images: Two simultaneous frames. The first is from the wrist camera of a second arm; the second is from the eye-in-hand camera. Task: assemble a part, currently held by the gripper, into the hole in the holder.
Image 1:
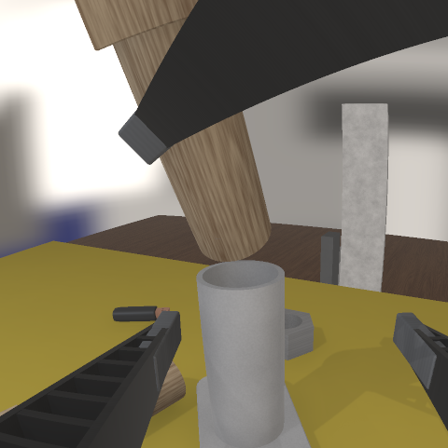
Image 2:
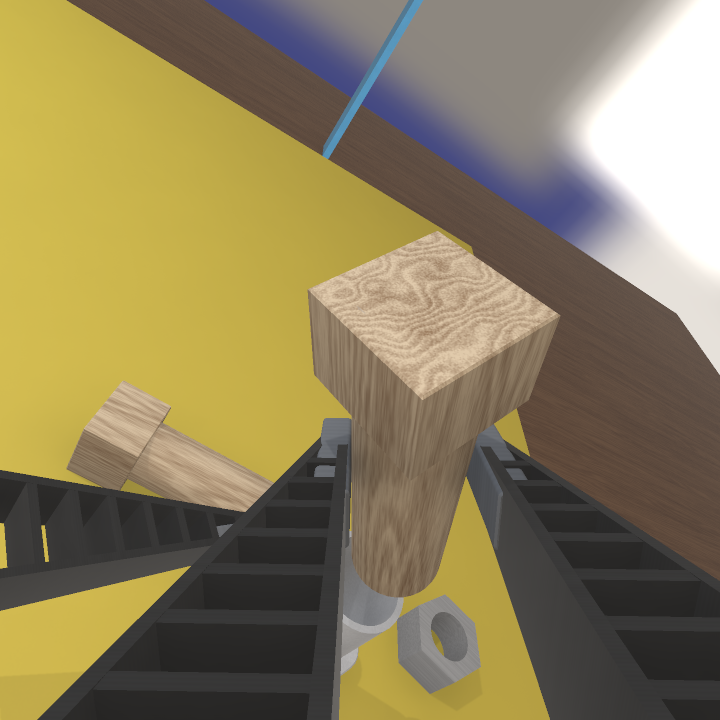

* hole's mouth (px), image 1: (240, 273)
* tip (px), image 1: (234, 233)
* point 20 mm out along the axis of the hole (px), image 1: (238, 224)
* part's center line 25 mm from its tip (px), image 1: (217, 184)
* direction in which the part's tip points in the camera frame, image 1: [0.20, 0.63, 0.75]
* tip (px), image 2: (395, 551)
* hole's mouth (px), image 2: (362, 579)
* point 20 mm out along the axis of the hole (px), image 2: (394, 555)
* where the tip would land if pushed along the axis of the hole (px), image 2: (371, 569)
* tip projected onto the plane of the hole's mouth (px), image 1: (236, 269)
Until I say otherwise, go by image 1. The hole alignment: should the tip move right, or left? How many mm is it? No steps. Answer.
right, 1.7 mm
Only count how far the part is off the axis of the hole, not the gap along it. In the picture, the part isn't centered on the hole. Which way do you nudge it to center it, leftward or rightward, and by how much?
Rightward, 1.7 mm
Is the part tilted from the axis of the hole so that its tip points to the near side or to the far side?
far side
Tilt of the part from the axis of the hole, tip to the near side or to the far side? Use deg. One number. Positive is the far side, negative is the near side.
+30
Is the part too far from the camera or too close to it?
Too far from the camera, by 5.8 mm.
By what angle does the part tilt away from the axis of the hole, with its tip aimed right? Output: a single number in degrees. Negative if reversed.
+12
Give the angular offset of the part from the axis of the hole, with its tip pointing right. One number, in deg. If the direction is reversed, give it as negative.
+12
